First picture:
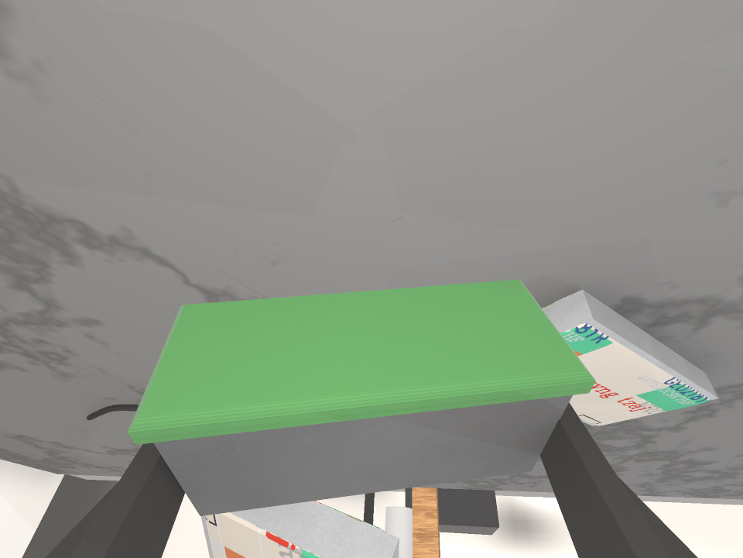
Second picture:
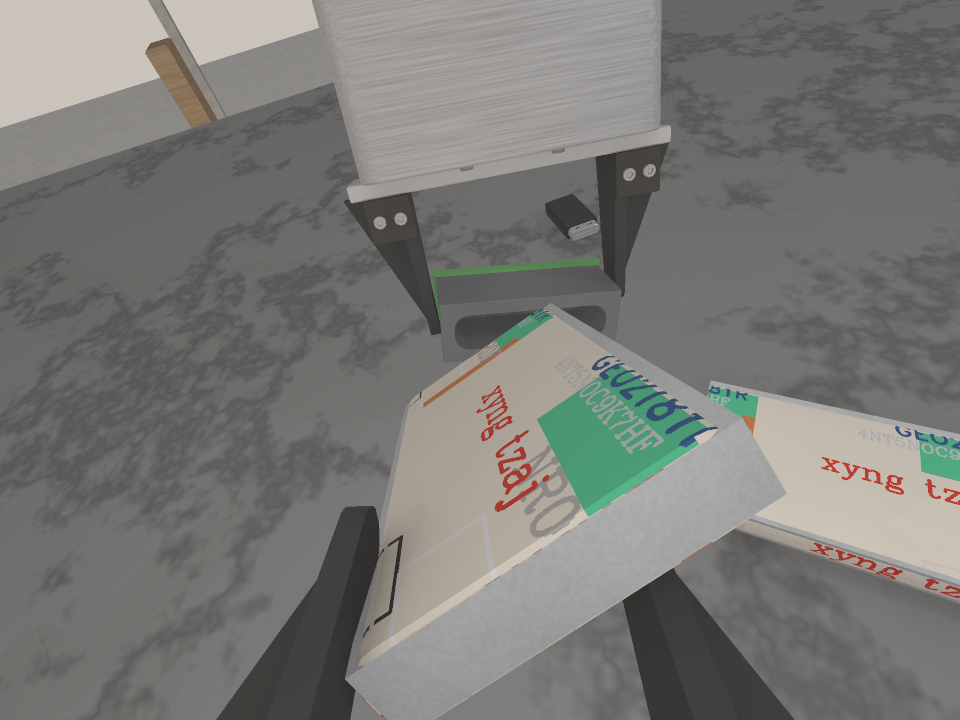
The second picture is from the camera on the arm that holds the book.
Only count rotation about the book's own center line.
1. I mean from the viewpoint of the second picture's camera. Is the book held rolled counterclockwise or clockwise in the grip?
counterclockwise

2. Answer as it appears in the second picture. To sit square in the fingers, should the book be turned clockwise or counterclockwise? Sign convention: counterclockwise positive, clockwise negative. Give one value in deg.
-33

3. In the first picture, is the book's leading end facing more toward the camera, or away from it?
toward
